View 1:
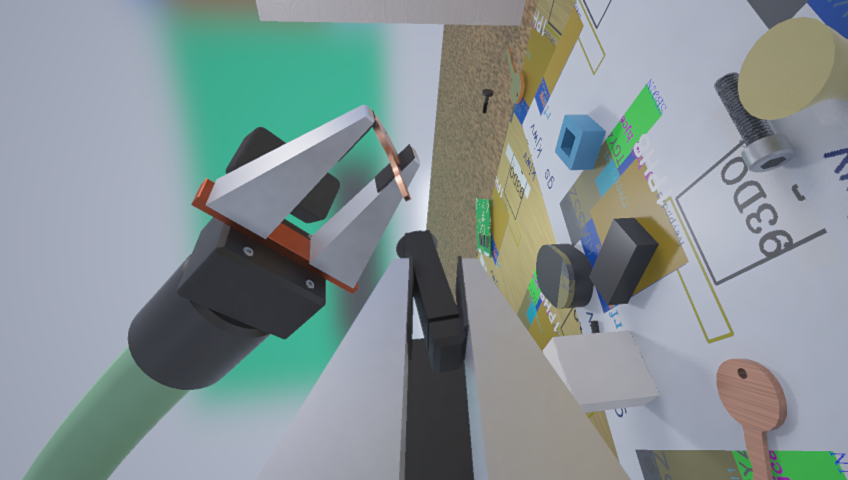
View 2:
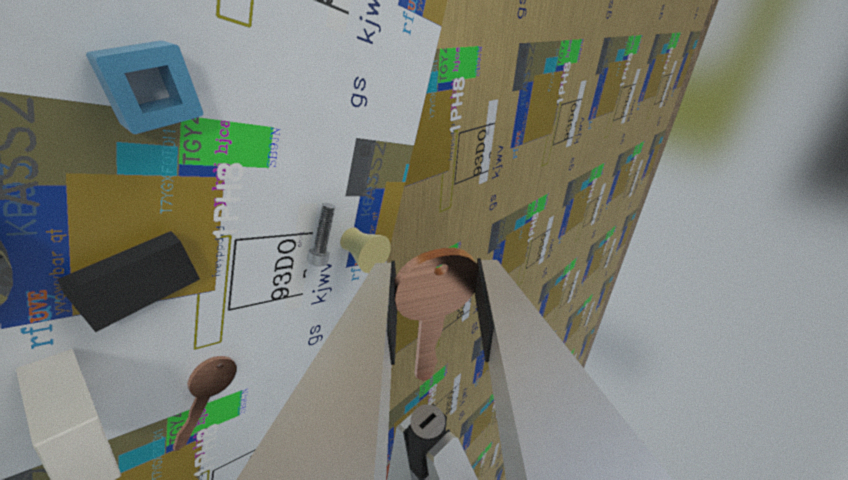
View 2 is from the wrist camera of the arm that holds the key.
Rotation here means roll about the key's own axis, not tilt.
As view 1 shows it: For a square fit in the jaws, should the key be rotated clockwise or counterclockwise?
counterclockwise
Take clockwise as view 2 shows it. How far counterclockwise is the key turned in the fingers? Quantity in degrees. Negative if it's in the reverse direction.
18
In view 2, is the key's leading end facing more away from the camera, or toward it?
away
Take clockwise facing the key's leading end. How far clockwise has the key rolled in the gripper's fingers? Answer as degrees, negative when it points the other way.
18
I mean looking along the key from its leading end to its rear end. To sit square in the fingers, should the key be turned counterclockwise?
yes
